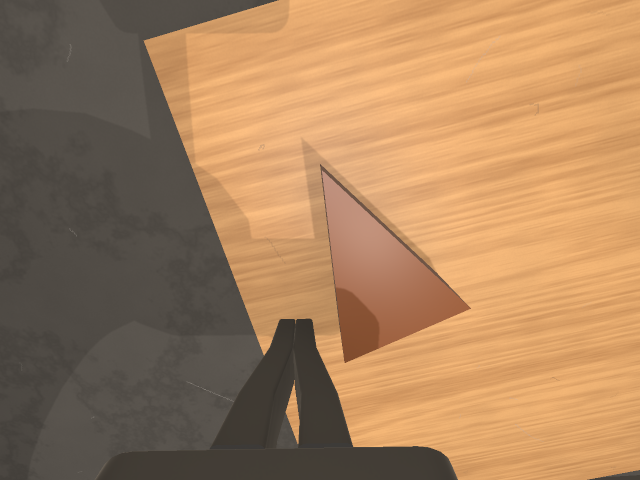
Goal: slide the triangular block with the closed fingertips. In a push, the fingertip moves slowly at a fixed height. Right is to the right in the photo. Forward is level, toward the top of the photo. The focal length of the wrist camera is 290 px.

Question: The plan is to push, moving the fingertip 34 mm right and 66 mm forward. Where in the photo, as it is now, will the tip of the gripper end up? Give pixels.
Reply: (366, 217)

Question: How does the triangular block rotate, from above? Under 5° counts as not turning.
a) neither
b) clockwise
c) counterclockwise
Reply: b
